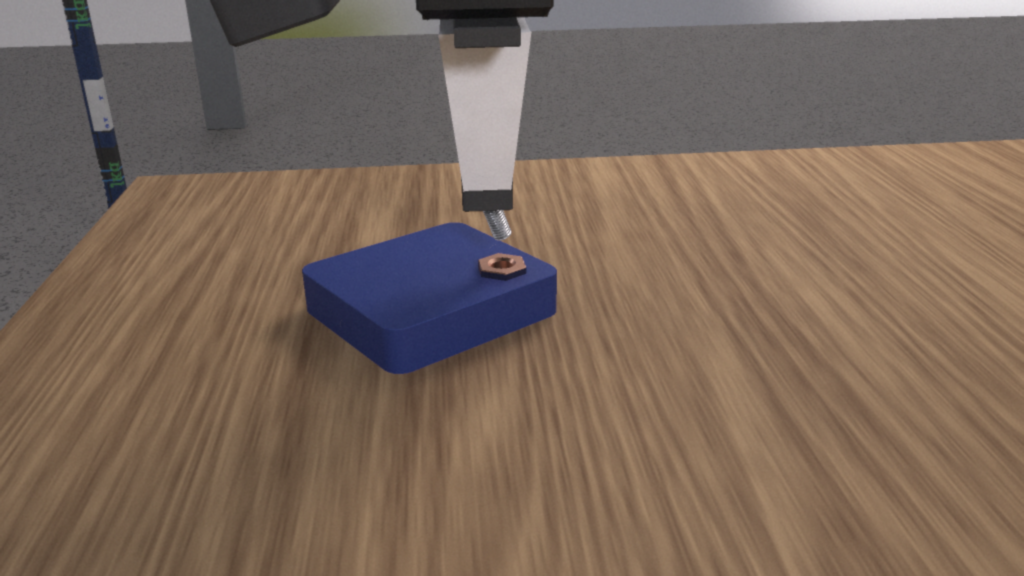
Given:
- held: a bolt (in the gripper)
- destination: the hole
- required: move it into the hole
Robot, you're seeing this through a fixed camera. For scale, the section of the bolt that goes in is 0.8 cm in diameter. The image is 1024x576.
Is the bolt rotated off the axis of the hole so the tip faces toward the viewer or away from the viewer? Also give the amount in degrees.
13° away
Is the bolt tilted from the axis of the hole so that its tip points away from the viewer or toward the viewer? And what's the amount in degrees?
13° away
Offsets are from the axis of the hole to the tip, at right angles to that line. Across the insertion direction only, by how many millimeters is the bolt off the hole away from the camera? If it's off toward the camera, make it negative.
+5 mm
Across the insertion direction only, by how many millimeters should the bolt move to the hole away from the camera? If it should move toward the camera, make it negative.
-5 mm
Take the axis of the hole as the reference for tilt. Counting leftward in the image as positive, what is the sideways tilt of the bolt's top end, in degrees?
17°
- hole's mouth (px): (501, 262)
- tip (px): (502, 234)
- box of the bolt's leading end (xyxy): [493, 229, 511, 240]
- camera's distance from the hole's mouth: 36.8 cm
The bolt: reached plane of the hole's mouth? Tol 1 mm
no
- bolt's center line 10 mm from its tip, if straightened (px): (502, 212)
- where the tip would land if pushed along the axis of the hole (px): (503, 257)
